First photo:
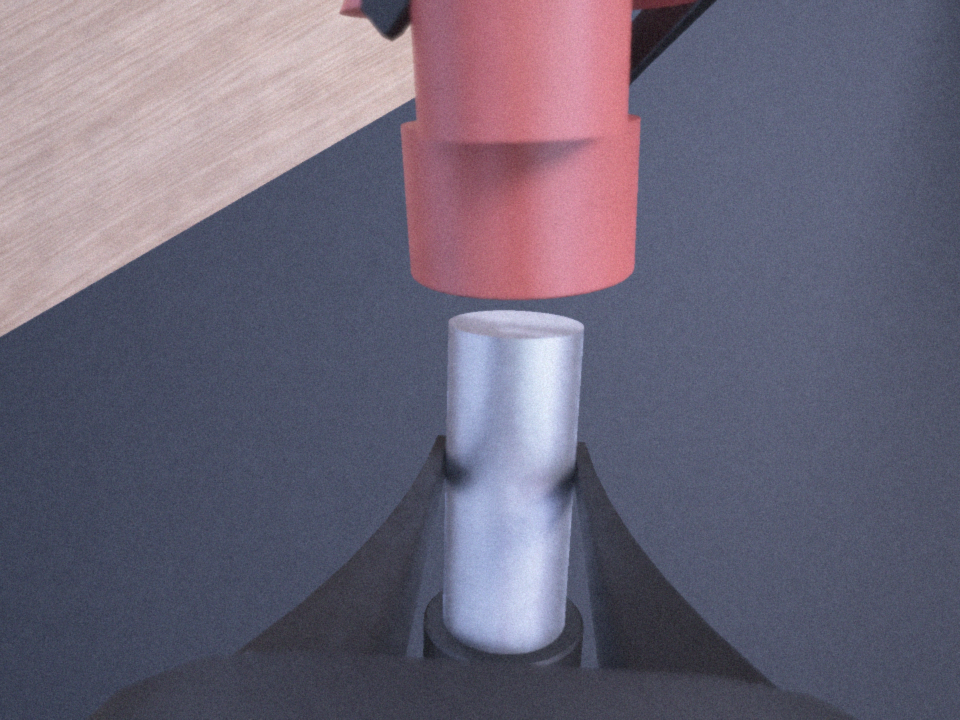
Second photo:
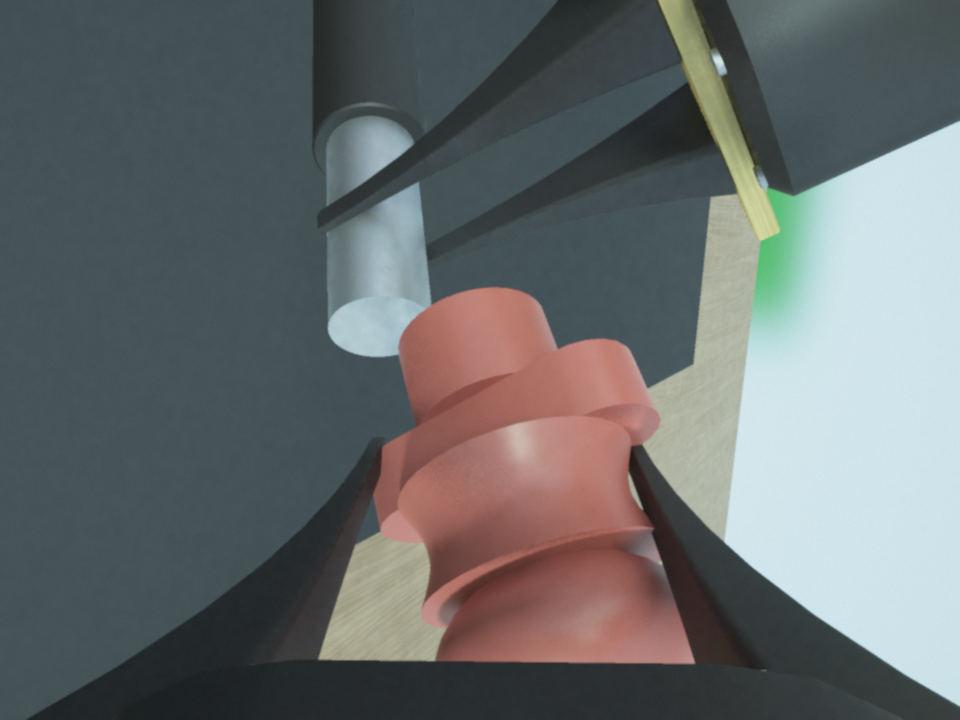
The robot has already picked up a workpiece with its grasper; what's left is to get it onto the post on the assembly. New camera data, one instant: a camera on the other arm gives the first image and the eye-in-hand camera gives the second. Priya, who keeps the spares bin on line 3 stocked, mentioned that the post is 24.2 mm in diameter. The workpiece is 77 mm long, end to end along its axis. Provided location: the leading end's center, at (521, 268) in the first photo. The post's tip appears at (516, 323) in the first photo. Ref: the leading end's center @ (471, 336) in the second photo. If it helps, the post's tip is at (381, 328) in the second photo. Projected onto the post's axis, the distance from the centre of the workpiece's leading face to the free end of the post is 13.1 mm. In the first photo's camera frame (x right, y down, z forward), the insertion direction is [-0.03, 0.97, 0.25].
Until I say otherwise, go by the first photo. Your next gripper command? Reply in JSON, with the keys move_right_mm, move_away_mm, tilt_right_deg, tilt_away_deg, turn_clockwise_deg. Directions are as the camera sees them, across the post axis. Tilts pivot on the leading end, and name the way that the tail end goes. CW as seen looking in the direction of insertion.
{"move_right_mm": -0.5, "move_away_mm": 23.4, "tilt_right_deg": 3, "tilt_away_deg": 7, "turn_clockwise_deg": 0}
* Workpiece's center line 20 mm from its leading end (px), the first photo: (519, 123)
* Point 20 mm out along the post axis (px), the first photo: (521, 209)
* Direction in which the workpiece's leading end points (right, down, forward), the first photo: [0.04, 0.93, 0.37]
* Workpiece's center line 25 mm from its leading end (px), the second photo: (503, 438)
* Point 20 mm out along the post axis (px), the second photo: (385, 402)
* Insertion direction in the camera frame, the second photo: [-0.12, -0.84, 0.53]
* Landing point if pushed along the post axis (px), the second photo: (465, 287)
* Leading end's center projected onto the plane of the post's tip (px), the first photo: (517, 355)
